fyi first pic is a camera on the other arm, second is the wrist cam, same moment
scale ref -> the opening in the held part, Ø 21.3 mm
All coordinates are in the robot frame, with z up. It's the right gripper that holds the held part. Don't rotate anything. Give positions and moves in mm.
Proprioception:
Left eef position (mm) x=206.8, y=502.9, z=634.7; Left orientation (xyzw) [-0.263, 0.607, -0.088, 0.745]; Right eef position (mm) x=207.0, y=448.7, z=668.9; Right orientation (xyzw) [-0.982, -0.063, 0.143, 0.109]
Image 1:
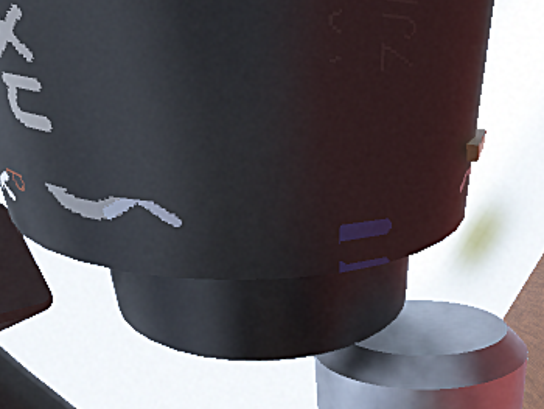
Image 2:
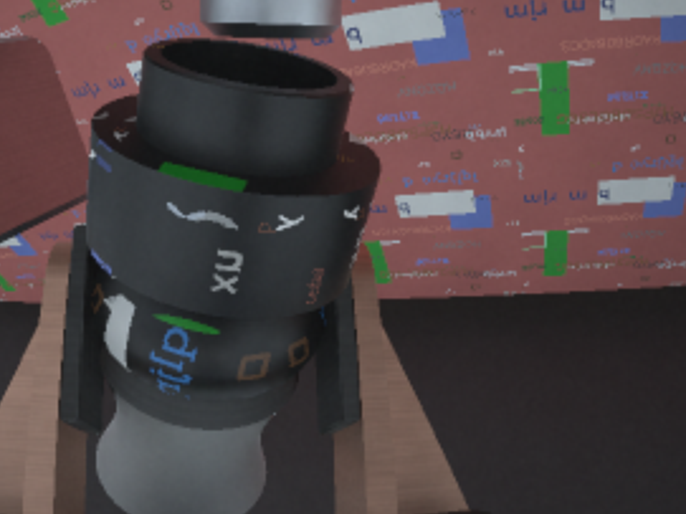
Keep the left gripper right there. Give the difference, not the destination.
x=0.0, y=0.0, z=0.0
